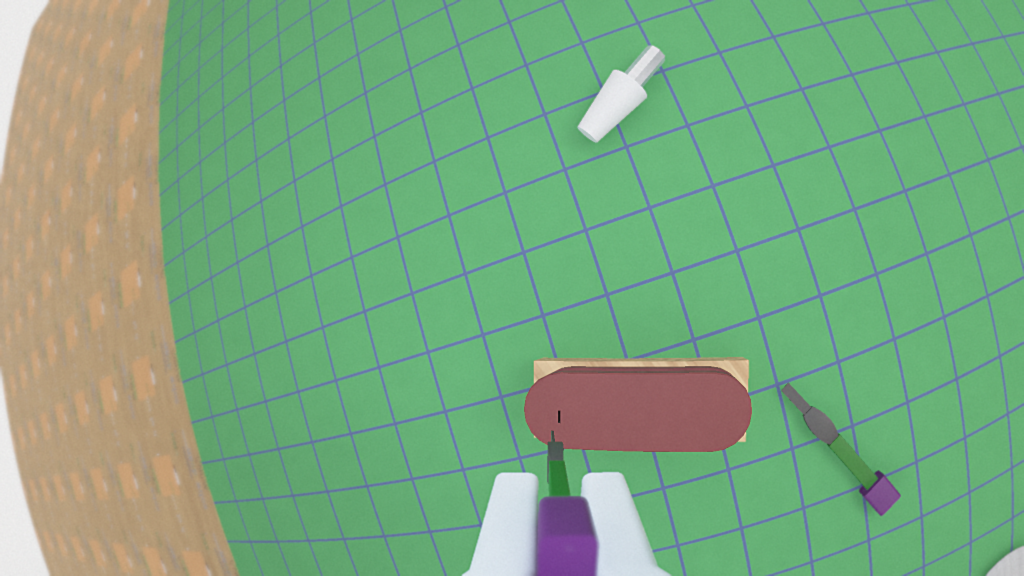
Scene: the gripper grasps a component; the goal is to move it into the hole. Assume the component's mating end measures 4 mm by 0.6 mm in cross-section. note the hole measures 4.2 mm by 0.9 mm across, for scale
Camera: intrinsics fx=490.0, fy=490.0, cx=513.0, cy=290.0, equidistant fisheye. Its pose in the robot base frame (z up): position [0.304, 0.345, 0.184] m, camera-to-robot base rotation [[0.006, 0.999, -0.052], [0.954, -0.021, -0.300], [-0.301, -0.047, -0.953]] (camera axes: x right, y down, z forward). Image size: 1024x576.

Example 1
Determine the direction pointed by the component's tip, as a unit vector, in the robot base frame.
[-0.01, -0.25, -0.97]

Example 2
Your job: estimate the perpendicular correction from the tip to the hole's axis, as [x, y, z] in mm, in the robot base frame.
[0.3, -4.2, 0.0]

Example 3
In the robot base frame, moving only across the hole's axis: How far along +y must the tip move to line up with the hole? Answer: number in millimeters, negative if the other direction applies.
-4.2

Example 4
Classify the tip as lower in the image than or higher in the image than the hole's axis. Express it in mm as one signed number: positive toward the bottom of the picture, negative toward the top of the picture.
-0.3

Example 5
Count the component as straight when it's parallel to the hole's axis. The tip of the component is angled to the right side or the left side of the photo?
It is angled to the left side.

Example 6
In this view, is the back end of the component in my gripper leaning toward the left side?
No

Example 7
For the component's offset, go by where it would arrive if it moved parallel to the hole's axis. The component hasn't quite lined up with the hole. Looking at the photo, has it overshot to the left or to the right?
It has overshot to the right.

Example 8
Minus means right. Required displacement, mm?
4.2 mm

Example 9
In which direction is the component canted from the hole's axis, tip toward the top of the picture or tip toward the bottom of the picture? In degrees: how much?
up, 1°
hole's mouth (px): (559, 416)
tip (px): (552, 437)
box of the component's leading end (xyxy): [550, 430, 553, 444]
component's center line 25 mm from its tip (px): (555, 467)
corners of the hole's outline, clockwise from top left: (557, 410), (560, 410), (560, 423), (557, 423)
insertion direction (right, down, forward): [0.30, 0.05, 0.95]
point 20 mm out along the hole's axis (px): (543, 430)
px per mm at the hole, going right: 3.1
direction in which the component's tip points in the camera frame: [0.05, 0.04, 1.00]
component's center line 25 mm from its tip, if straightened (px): (525, 464)
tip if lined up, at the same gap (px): (536, 437)
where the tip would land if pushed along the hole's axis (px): (572, 416)
